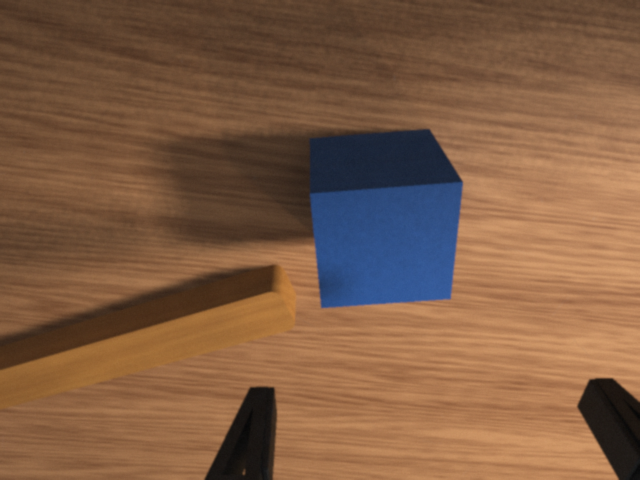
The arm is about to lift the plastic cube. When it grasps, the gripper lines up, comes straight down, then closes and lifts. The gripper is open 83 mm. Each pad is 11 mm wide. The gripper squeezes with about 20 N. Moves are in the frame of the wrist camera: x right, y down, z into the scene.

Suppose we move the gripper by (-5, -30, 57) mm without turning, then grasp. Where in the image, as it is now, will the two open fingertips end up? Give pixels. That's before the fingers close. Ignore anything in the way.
(276, 273) and (486, 268)

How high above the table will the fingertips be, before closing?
40 mm

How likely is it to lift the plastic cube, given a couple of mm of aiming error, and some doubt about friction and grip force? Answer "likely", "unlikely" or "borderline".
likely
